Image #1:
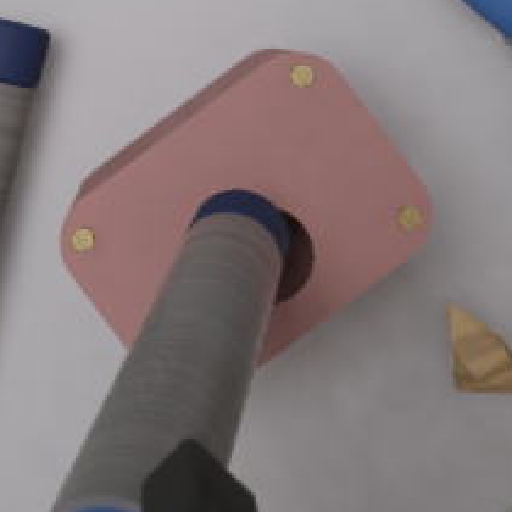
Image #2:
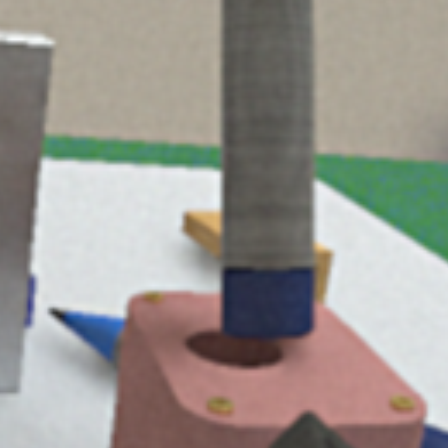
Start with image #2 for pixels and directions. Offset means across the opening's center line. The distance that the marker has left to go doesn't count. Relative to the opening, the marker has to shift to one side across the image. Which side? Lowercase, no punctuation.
left

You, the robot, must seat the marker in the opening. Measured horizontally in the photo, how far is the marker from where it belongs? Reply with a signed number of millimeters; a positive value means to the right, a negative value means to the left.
+5.1 mm

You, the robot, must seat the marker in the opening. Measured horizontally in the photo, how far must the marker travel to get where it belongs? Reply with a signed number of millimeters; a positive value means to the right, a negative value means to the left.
-5.1 mm

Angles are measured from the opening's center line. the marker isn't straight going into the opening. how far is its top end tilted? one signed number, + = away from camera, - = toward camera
+15°

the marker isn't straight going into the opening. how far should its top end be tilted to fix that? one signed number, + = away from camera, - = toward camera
-15°

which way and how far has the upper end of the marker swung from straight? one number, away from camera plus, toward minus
+15°

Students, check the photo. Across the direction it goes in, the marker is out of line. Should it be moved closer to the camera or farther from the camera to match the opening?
Closer

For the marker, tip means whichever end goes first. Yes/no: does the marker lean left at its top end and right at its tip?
yes

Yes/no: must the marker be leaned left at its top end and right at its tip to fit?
no
